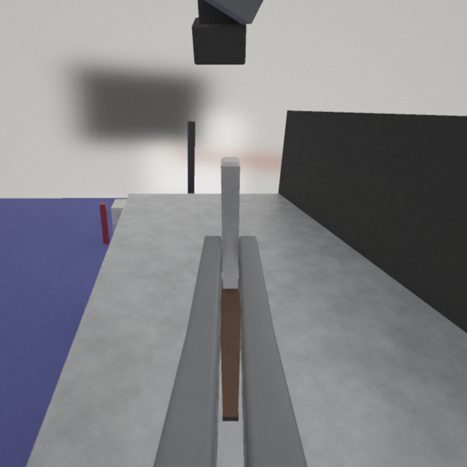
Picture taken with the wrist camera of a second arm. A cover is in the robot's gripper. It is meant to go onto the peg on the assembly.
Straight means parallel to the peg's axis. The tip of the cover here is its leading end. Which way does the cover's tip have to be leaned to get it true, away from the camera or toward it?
Toward

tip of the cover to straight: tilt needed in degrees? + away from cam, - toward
-8°

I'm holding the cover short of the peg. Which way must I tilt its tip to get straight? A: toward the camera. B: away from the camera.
A

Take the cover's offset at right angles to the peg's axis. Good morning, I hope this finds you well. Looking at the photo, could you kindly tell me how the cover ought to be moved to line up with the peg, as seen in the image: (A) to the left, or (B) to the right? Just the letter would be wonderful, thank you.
B

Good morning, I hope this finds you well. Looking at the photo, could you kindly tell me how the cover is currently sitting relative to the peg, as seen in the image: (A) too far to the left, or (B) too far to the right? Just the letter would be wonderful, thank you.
A

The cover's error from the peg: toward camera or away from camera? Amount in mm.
Away from camera, 5 mm.

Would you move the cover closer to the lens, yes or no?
Yes

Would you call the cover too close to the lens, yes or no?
No
